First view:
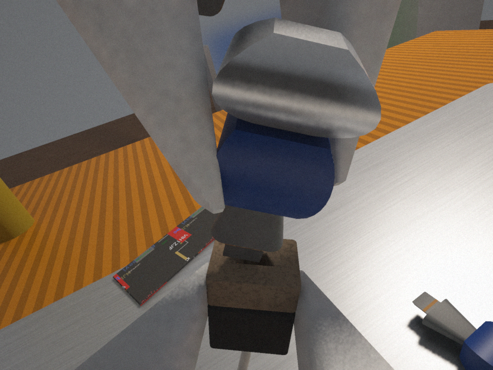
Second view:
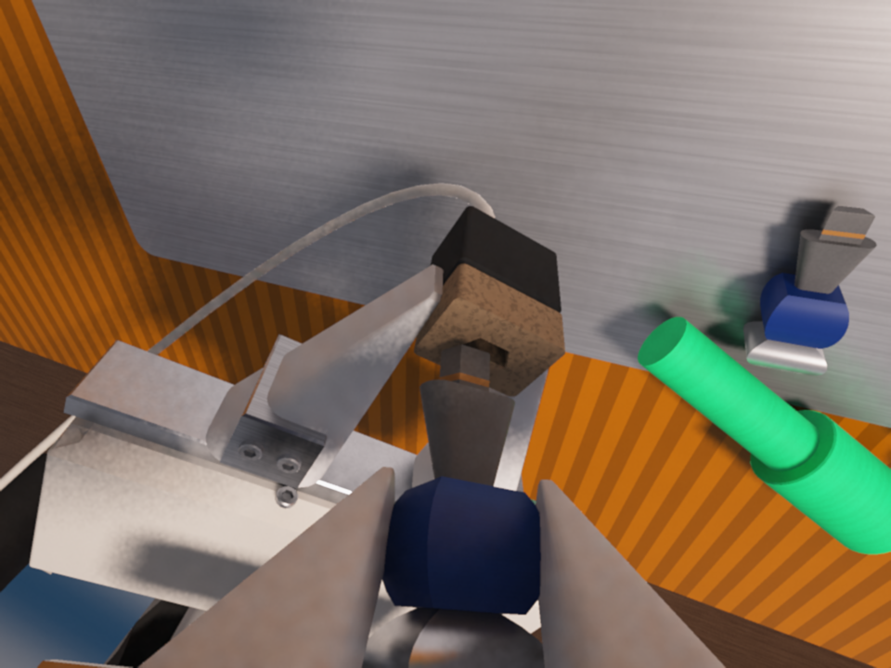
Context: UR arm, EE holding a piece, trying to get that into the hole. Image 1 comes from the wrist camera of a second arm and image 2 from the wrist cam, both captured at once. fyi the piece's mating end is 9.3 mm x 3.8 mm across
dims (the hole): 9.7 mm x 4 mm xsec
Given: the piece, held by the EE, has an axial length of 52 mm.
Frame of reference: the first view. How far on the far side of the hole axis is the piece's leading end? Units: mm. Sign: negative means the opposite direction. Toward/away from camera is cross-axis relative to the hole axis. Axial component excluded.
-0.2
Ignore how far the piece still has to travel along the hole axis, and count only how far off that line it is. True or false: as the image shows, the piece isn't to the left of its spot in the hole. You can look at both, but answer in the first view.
False
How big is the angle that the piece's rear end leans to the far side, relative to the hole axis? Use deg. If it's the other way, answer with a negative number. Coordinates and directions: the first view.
-13
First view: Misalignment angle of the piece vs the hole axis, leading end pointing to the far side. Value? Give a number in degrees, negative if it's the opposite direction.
13
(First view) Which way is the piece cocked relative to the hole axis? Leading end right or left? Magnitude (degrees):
9° left
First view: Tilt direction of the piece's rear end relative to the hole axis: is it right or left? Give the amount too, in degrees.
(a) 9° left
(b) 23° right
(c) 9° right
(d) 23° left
c
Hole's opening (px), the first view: [254, 258]
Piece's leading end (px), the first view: [241, 252]
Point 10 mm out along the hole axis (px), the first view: [256, 227]
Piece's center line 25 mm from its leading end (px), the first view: [263, 183]
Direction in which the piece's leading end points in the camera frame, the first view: [-0.18, 0.70, 0.69]
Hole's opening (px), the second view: [488, 351]
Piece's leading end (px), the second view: [470, 352]
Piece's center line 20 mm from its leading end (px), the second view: [465, 467]
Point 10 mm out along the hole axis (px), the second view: [485, 396]
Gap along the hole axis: 1.8 mm
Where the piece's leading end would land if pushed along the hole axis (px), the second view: [470, 345]
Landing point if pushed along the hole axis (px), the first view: [241, 258]
